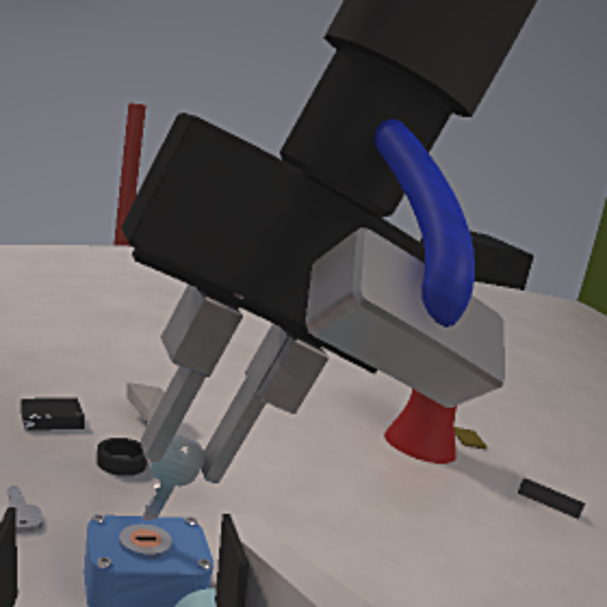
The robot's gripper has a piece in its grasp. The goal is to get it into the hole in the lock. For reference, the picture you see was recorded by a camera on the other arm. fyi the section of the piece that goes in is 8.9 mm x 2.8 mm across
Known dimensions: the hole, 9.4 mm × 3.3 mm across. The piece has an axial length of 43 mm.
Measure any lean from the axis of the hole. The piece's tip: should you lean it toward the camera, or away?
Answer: away

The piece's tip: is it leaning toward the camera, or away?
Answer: toward

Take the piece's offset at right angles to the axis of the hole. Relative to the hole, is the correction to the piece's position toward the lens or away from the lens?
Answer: Toward the lens

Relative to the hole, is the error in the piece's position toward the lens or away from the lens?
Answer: Away from the lens

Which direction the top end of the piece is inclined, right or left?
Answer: It is inclined to the right.

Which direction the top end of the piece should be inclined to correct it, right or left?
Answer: It should be inclined to the left.

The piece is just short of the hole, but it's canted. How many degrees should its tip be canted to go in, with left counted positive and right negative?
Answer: -19°
